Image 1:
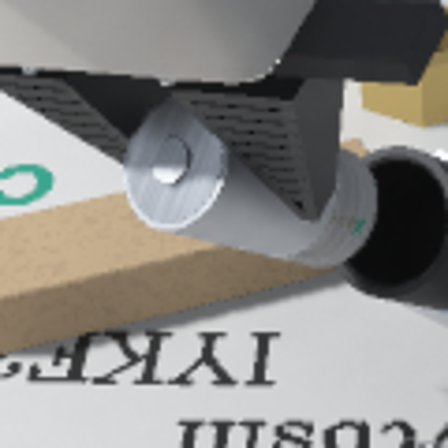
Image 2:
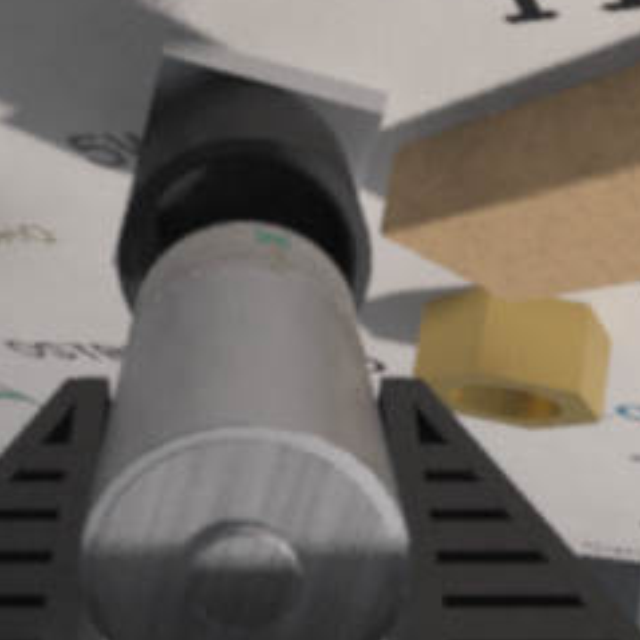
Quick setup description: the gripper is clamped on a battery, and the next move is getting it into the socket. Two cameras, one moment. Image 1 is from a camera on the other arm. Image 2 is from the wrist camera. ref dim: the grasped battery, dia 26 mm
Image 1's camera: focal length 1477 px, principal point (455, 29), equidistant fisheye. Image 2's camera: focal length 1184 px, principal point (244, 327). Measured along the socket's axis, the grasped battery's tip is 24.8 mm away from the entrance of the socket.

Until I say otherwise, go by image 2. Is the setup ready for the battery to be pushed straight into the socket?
Yes. It's lined up and straight, so slide it straight in.
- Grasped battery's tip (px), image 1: (326, 206)
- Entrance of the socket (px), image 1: (390, 221)
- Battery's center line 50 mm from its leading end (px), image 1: (173, 161)
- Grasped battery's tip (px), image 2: (244, 327)
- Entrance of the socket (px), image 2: (244, 263)
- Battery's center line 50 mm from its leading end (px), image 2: (244, 574)
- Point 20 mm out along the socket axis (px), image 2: (244, 318)
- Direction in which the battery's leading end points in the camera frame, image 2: [0.00, -0.38, 0.92]
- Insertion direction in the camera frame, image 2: [0.00, -0.38, 0.92]
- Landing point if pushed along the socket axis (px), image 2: (244, 257)
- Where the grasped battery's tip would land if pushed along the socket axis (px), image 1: (389, 224)
